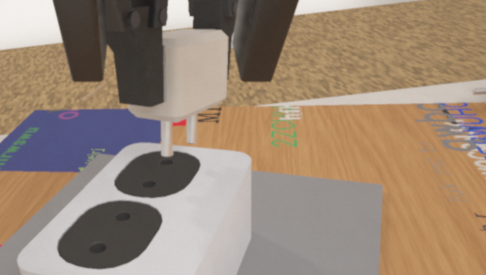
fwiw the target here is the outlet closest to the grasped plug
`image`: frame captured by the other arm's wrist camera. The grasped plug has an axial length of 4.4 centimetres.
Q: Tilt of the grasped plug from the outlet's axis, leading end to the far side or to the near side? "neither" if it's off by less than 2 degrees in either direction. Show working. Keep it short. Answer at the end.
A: Leading end at (179, 149)
30 mm back along its center line: (179, 72)
If it were straight, that would be at (174, 75)
The difference has a component of 3.6 px to the far side
At about 0.84 px/mm, that's 3.6 / 0.84 = 4.3 mm
Its back end leans asin(4.3 / 30) = 8° that way, so its leading end points to the near side
So: near side

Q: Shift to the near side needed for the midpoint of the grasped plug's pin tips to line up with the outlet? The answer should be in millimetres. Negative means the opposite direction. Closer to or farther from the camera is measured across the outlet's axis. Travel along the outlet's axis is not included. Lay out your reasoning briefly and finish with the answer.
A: Leading end at (179, 149), outlet at (157, 172)
Gap along the axis ≈ 11.9 mm
Pushed straight in, it lands at (182, 175)
Its miss has a component of 5.4 px to the near side
Scale that way ≈ 1.18 px/mm
Offset = 5.4 / 1.18 = 4.6 mm
So: -4.6

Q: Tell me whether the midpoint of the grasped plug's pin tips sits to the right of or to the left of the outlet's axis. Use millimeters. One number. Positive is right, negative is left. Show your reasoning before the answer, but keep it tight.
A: Leading end at (179, 149), outlet at (157, 172)
Gap along the axis ≈ 11.9 mm
Pushed straight in, it lands at (182, 175)
Its miss has a component of 23.7 px right
Scale that way ≈ 2.44 px/mm
Offset = 23.7 / 2.44 = 9.7 mm
So: 9.7

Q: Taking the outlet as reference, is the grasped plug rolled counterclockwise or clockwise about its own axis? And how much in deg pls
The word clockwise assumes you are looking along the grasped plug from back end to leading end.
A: clockwise, 10 degrees

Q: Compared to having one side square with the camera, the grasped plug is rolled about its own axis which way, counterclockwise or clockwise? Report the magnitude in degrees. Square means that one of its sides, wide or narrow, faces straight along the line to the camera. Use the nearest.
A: clockwise, 31 degrees

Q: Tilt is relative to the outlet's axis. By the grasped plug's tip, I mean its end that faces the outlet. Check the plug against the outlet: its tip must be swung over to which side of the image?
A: Right
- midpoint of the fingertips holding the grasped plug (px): (179, 89)
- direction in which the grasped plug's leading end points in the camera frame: [0.03, 0.93, 0.36]
